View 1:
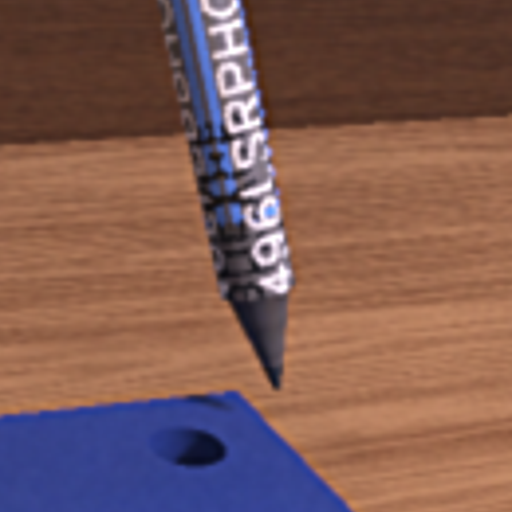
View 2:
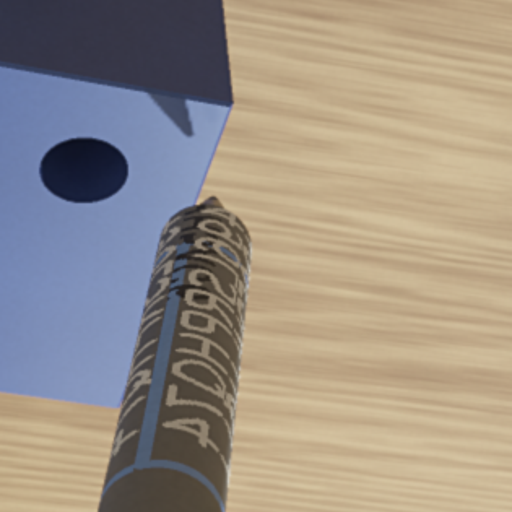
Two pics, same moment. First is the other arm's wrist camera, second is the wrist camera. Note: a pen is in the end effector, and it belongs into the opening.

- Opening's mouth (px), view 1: (187, 446)
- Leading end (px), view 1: (277, 388)
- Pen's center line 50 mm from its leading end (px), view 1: (208, 49)
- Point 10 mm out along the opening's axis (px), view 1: (196, 385)
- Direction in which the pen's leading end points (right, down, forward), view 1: [0.22, 0.93, 0.30]
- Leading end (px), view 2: (213, 199)
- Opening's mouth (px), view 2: (84, 170)
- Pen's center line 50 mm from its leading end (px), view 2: (182, 387)
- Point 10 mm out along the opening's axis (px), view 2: (84, 225)
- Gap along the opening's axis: 5.7 mm
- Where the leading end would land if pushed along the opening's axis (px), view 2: (210, 169)
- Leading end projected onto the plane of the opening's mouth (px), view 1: (271, 422)
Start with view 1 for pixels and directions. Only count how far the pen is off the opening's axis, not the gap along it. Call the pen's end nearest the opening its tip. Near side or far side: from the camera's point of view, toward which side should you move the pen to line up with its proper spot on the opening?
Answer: Near side
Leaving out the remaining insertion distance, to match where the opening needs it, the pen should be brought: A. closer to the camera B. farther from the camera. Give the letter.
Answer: A
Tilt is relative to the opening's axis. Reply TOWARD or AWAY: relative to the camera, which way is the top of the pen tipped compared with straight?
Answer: AWAY
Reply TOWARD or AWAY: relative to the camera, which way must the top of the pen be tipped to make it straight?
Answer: TOWARD
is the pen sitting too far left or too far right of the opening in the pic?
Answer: too far right
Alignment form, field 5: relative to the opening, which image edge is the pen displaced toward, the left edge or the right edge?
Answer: Right edge
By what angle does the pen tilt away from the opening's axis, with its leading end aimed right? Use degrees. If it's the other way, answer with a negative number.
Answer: 20
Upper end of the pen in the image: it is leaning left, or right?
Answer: left
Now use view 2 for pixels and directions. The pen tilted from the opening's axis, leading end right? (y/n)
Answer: Yes
